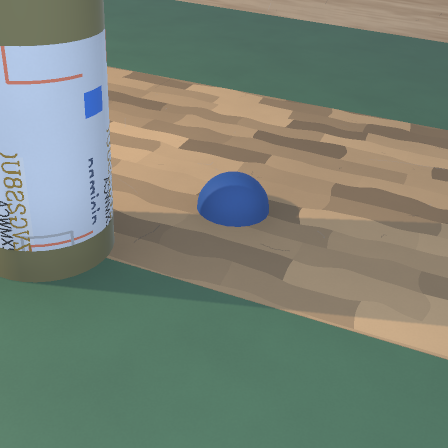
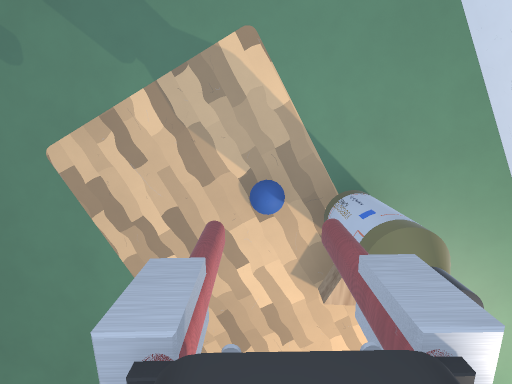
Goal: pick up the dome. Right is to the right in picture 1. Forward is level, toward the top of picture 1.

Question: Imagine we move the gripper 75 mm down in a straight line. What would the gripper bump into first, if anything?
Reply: Nothing
